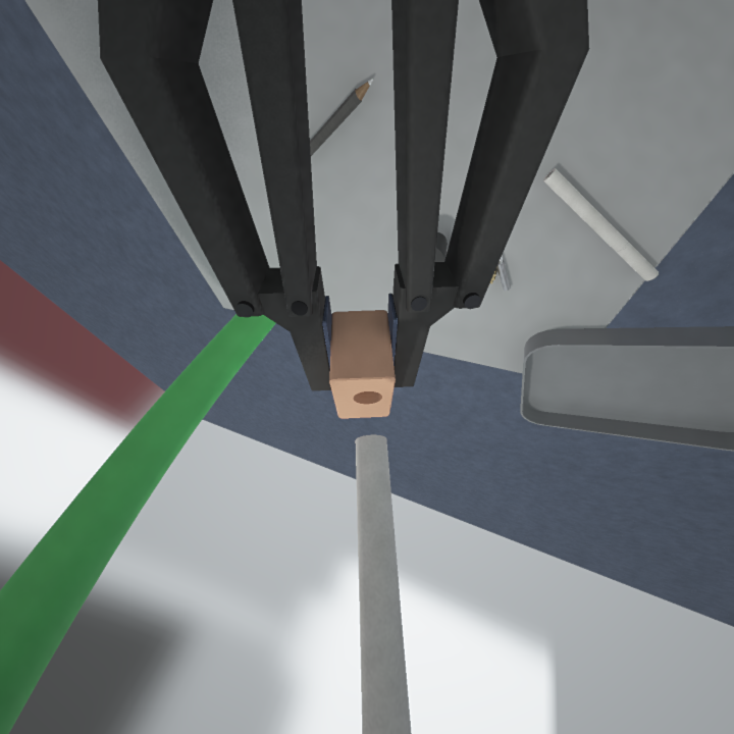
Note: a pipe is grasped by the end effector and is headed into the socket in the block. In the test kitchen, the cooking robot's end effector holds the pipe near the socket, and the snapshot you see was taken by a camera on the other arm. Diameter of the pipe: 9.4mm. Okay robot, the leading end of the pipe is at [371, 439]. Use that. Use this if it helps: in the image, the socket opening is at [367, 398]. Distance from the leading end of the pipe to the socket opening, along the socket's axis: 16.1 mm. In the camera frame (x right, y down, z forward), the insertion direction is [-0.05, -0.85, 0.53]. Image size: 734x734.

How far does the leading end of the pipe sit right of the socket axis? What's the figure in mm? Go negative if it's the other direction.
+0.4
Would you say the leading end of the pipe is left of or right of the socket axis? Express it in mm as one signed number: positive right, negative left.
+0.4
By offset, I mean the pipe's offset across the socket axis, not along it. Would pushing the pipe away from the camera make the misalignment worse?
No
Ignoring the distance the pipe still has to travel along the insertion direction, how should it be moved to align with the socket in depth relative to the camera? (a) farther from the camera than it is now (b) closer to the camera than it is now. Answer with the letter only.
a
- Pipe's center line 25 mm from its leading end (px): [376, 538]
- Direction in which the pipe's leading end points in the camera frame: [-0.05, -0.85, 0.53]
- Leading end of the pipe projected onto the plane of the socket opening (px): [368, 391]
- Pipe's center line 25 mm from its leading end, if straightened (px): [376, 538]
